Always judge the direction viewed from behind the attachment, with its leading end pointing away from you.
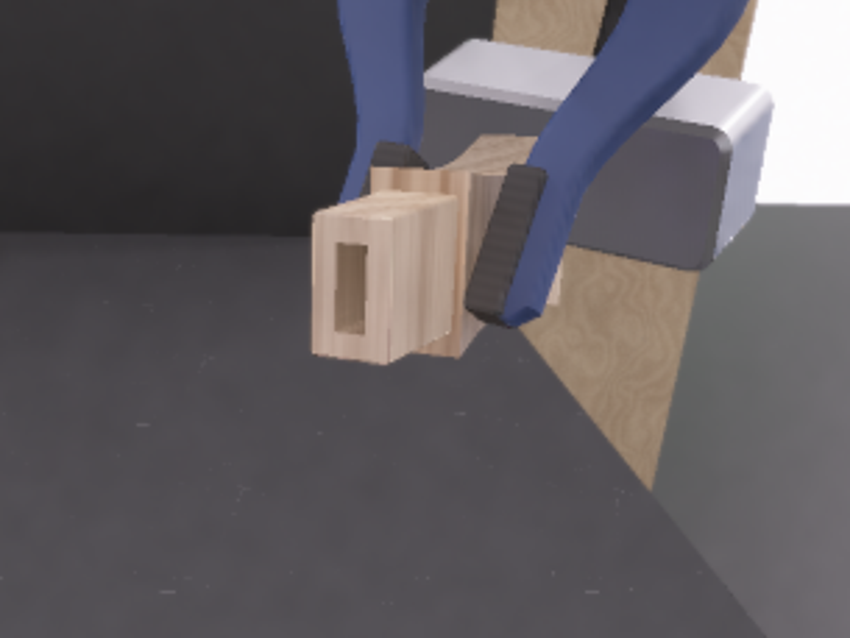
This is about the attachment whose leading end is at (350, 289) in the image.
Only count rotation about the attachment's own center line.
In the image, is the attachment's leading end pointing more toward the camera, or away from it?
toward

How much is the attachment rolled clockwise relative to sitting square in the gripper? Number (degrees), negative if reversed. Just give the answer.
6.3
